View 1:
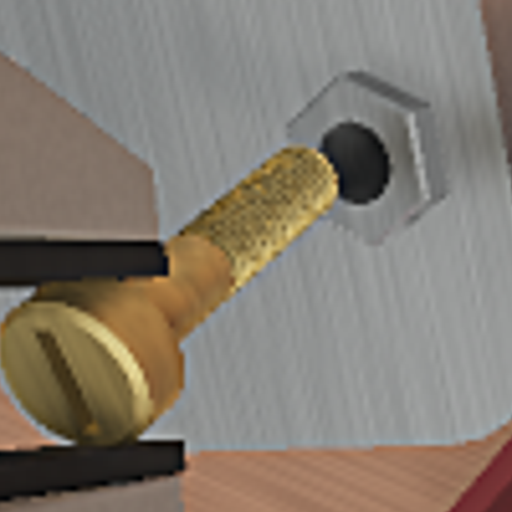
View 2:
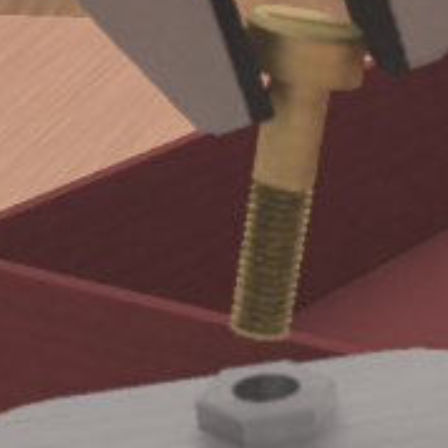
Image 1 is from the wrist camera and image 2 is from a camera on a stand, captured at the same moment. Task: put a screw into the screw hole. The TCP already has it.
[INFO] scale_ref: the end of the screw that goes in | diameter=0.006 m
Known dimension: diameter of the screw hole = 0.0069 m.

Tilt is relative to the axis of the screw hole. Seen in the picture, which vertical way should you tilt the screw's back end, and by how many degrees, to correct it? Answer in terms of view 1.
Up, 14°

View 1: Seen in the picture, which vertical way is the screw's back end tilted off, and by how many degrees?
Down, 14°

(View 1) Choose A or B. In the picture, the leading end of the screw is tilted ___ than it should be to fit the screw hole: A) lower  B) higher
B
